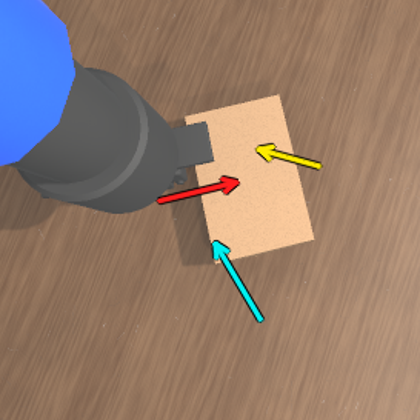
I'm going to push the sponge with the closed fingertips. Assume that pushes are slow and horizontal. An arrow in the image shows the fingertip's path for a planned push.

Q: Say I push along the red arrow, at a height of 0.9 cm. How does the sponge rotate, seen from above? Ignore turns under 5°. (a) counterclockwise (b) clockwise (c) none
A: c
